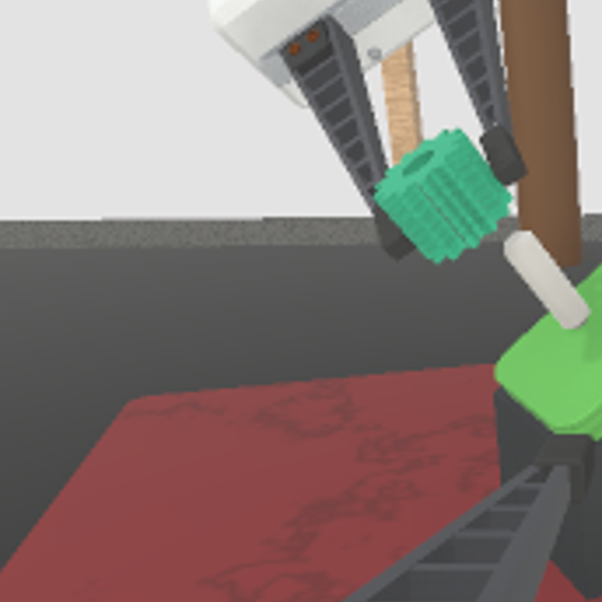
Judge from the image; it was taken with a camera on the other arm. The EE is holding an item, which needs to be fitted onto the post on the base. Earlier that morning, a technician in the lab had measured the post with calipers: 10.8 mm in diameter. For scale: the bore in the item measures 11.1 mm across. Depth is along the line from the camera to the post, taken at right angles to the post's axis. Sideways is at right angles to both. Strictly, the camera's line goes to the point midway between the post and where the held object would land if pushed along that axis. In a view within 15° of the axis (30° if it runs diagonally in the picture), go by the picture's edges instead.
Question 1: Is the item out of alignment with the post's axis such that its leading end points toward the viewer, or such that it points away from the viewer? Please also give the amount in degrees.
away, 2°
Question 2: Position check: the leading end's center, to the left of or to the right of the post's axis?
left
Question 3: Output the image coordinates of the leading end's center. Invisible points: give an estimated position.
[469, 226]
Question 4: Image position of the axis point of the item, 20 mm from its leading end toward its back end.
[425, 171]
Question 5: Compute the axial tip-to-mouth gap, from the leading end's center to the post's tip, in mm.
12.1 mm
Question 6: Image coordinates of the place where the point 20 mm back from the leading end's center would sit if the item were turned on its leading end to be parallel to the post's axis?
[424, 171]
